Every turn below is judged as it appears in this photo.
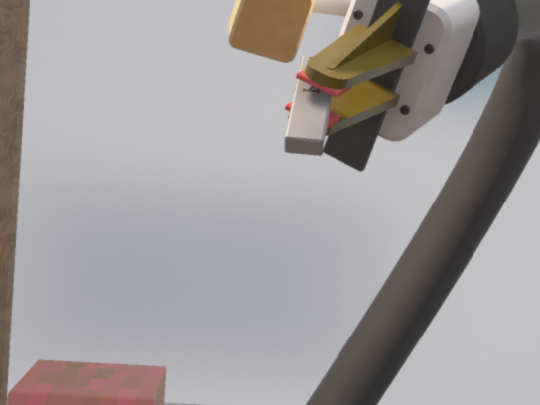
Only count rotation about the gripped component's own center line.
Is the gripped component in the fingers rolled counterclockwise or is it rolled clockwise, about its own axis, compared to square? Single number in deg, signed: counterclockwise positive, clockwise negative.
16
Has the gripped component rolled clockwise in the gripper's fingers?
no
